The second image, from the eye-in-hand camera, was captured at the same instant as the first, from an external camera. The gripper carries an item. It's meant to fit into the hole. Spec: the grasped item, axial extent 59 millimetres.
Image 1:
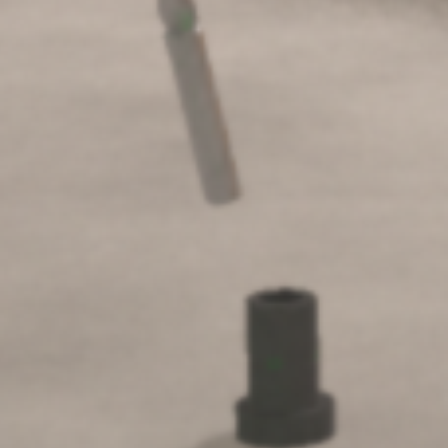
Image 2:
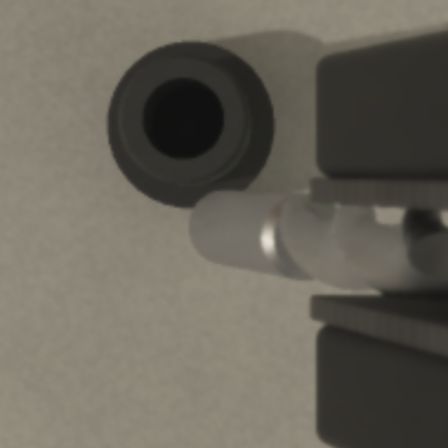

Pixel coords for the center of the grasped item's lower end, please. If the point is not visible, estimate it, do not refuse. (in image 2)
(223, 227)
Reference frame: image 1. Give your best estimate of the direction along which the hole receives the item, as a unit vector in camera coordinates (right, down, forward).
[0.00, 0.97, 0.23]
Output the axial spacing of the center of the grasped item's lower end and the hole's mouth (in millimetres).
13
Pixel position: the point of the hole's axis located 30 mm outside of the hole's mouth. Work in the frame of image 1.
(273, 93)
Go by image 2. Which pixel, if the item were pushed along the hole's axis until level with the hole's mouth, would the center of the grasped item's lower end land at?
(227, 224)
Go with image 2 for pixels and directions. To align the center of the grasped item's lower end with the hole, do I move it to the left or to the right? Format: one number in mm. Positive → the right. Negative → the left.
-4
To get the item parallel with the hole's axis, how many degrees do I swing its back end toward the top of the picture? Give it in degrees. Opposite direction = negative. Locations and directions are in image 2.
1
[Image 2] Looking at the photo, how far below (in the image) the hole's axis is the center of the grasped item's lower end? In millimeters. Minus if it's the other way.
8
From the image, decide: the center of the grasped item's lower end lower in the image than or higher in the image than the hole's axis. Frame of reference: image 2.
lower
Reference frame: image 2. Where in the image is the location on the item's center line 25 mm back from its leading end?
(300, 236)
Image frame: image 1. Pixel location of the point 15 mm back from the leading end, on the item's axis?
(200, 103)
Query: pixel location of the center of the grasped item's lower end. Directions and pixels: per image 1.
(224, 199)
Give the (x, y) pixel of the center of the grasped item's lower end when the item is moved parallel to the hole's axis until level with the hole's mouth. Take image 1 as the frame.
(228, 289)
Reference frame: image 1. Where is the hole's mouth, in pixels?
(281, 296)
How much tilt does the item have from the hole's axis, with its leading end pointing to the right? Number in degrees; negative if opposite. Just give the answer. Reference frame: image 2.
-13
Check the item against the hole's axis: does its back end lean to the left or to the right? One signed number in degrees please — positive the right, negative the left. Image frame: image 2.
13
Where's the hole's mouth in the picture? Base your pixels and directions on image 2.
(183, 118)
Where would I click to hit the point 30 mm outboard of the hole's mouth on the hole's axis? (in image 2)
(164, 103)
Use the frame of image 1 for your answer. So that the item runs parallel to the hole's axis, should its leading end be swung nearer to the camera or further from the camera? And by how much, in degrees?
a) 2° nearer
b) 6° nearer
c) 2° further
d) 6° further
b
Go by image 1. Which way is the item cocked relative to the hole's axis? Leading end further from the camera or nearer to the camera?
further
